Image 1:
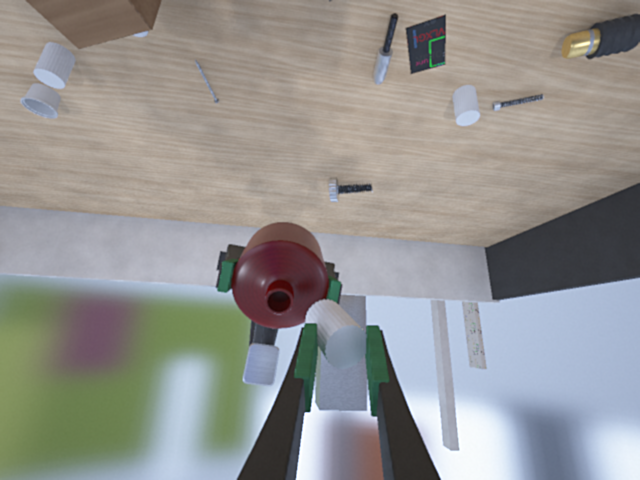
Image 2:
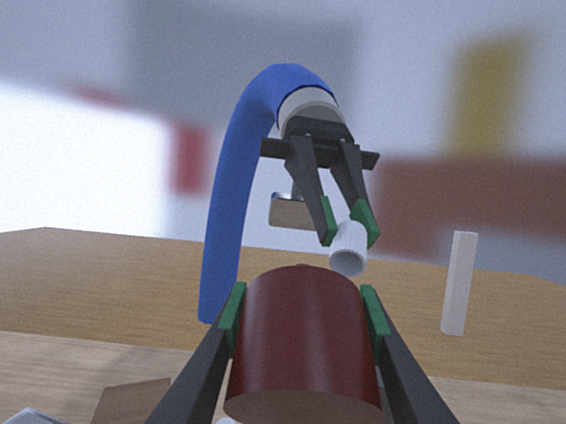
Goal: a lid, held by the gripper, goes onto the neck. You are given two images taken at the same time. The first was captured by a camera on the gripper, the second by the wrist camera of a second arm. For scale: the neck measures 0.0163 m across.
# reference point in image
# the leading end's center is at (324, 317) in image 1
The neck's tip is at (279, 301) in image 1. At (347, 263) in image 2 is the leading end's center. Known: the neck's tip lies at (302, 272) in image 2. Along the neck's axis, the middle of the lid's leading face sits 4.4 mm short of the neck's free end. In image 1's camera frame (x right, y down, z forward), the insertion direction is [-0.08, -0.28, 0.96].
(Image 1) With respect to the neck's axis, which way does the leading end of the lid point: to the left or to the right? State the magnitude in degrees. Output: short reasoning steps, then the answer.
Leading end at (324, 317)
30 mm back along its center line: (345, 345)
If it were straight, that would be at (330, 352)
The difference has a component of 15.7 px to the right
At about 2.15 px/mm, that's 15.7 / 2.15 = 7.3 mm
Its back end leans asin(7.3 / 30) = 14° that way, so its leading end points to the left
Answer: 14 degrees left

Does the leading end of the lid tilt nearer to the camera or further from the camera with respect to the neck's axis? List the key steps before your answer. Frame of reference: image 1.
Leading end at (324, 317)
30 mm back along its center line: (345, 345)
If it were straight, that would be at (330, 352)
The difference has a component of 5.3 px nearer to the camera
At about 1.84 px/mm, that's 5.3 / 1.84 = 2.9 mm
Its back end leans asin(2.9 / 30) = 6° that way, so its leading end points further from the camera
Answer: further

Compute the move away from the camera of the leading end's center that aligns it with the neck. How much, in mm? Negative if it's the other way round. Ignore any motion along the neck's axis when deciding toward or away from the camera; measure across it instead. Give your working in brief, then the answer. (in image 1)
Image 1: leading end at (324, 317), neck at (279, 301)
Image 2: leading end at (347, 263), neck at (302, 272)
Let g be the gap along the axis, d the offset away from image 1's camera, and s the offset to the right in image 1
s ≈ 24.7 mm
In image 1 it looks 6.7 mm out along the axis: 0.48 g + 0.87 d - 0.14 s = 6.7
In image 2 it looks 5.3 mm out along the axis: 0.79 g + 0.6 d - 0.15 s = 5.3
Solving: g = 4.4 mm, d = 9.3 mm
Answer: -9.3
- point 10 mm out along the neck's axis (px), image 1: (278, 311)
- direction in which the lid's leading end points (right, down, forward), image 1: [-0.32, -0.17, 0.93]
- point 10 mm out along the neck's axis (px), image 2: (302, 259)
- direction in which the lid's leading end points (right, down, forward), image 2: [-0.28, 0.49, -0.83]
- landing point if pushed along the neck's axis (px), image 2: (348, 269)
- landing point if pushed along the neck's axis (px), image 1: (323, 313)
